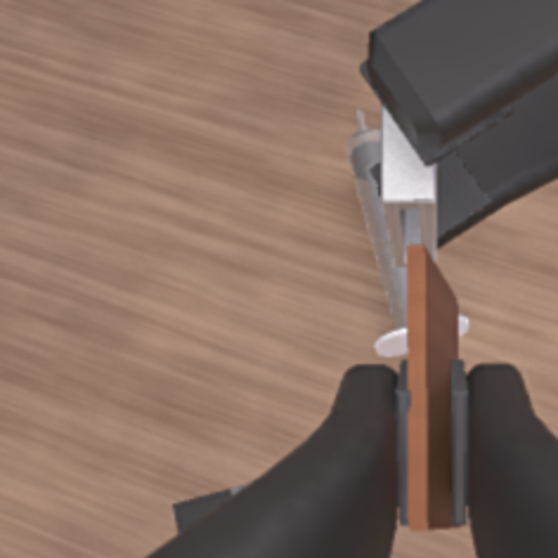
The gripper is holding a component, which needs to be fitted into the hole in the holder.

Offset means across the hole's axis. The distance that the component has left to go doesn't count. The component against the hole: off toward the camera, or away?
toward the camera
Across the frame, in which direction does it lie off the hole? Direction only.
right
